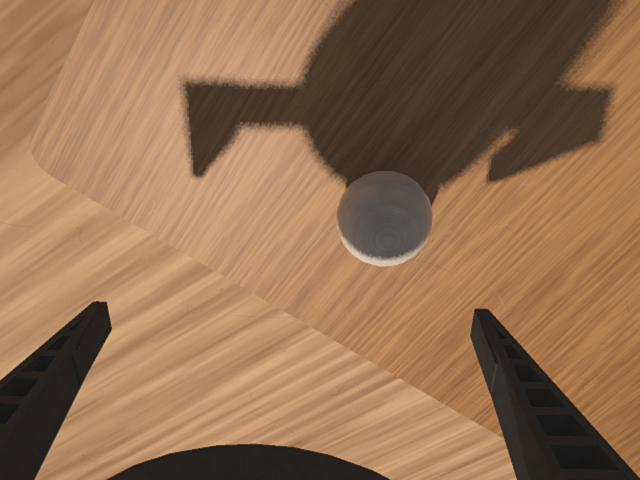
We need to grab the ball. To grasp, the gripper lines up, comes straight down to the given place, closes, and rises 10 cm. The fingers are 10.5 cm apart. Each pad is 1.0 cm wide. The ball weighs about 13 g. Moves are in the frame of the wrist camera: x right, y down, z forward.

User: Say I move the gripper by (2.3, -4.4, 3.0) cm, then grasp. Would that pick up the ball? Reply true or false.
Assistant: false
